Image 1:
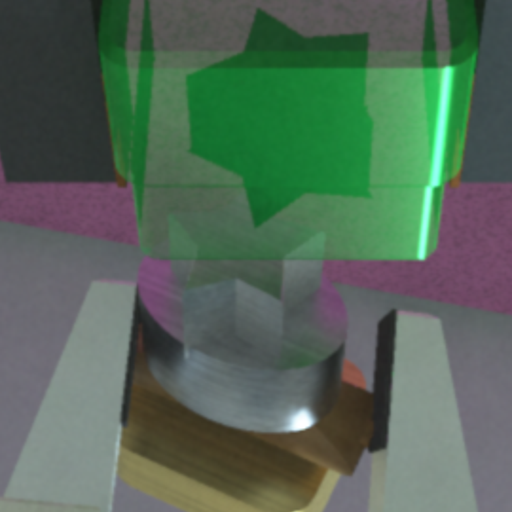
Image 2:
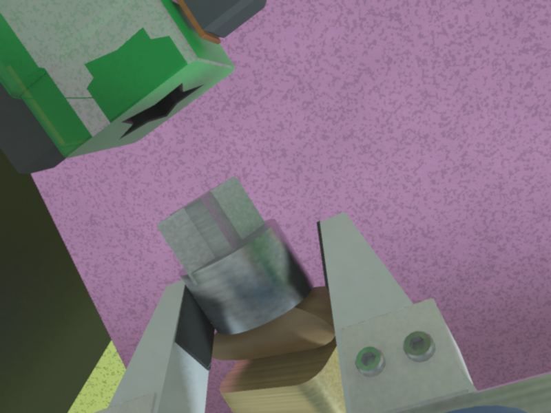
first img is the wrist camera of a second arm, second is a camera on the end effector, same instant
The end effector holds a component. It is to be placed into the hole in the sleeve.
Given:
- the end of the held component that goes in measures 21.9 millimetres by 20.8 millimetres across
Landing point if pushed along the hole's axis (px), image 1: [238, 139]
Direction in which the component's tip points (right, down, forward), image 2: [-0.52, -0.84, -0.12]

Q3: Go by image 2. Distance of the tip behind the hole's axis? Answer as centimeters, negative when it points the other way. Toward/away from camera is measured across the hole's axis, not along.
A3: +0.4

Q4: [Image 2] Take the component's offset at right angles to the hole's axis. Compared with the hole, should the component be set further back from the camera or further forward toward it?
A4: Further forward
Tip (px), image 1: [242, 241]
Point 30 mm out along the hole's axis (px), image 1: [288, 288]

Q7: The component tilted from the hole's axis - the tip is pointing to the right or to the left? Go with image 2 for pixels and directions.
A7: Right

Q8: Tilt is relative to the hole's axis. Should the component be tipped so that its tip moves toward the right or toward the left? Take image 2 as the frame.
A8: Its tip should move toward the left.
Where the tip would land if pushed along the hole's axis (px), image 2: [142, 123]
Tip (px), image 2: [194, 199]
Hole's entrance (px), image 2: [159, 109]
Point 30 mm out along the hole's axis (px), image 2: [232, 218]

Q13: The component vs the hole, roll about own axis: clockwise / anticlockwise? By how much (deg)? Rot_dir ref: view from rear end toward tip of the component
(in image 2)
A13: 25 degrees anticlockwise

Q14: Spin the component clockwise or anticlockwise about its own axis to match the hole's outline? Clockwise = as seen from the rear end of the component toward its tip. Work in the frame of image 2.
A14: Clockwise
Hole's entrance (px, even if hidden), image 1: [288, 150]
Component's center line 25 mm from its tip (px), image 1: [241, 341]

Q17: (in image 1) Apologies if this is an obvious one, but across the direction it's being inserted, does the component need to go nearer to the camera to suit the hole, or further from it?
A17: nearer

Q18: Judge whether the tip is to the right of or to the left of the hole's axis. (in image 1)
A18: Left

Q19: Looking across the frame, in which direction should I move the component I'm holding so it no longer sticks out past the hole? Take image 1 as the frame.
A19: To the right.
